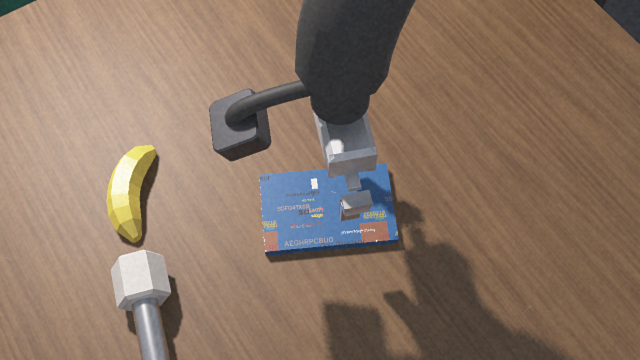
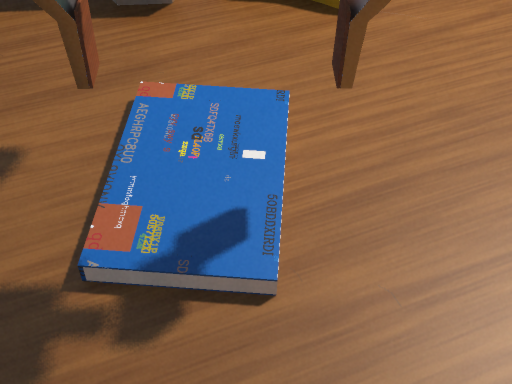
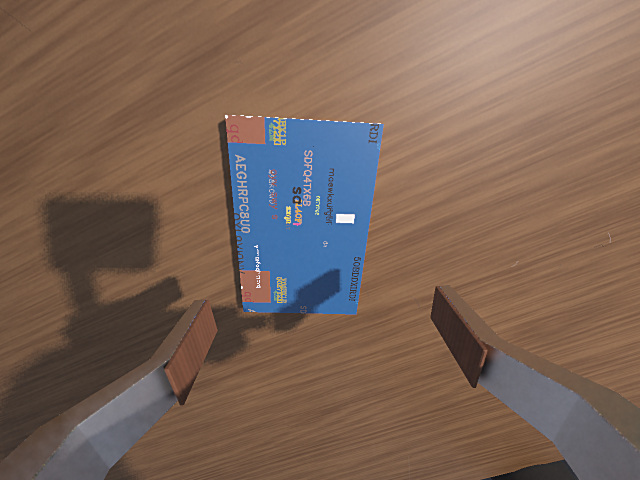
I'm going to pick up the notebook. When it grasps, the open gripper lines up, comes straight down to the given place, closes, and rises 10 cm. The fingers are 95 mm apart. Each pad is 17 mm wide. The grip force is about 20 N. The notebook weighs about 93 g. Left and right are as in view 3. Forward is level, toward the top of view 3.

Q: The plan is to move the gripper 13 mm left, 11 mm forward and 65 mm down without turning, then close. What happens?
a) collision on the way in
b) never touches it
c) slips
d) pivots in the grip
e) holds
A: e
